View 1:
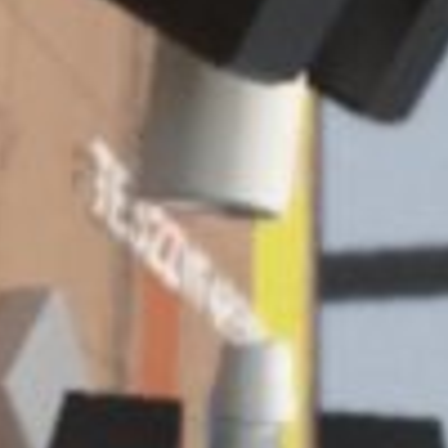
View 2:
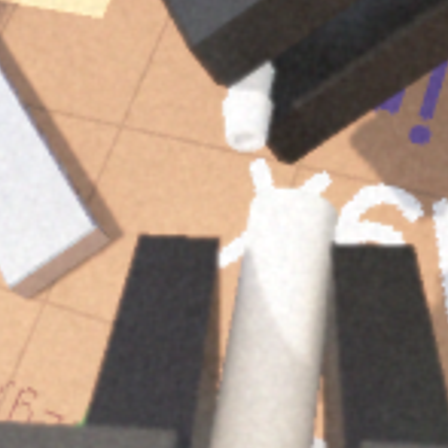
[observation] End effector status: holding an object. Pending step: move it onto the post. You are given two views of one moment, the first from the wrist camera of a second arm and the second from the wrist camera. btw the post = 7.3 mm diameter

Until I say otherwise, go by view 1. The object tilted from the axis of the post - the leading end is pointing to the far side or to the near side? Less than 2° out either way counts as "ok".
Near side

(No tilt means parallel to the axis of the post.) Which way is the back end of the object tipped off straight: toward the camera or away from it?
The back end is tipped away from the camera.

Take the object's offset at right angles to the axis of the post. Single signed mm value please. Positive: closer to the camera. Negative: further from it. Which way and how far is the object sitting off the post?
5.9

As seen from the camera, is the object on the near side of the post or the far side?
near
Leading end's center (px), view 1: (208, 209)
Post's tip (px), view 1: (255, 341)
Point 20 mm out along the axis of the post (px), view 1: (272, 104)
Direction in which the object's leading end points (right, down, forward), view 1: [-0.13, 0.99, -0.02]
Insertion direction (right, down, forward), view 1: [-0.07, 1.00, 0.06]
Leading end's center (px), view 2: (294, 211)
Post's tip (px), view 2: (245, 140)
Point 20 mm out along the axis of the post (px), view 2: (238, 263)
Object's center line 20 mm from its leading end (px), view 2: (275, 344)
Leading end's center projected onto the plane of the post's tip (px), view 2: (296, 147)
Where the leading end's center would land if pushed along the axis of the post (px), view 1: (199, 343)
